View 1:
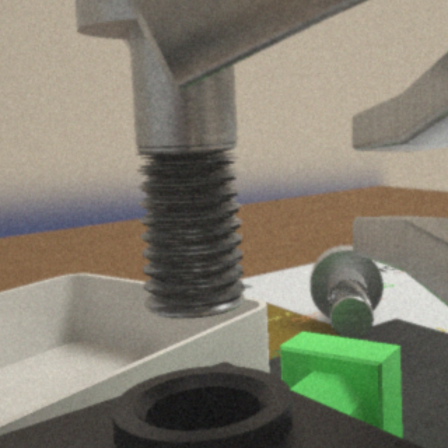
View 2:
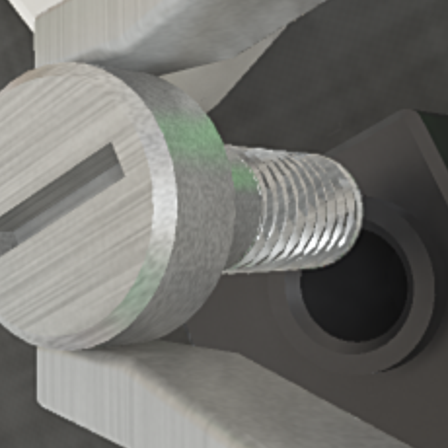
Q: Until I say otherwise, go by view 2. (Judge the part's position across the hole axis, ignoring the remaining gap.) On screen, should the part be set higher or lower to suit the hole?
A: lower

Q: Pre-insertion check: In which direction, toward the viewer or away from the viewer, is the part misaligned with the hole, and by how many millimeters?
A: Toward the viewer, 1.3 mm

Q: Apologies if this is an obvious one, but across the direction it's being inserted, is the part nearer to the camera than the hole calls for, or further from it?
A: nearer
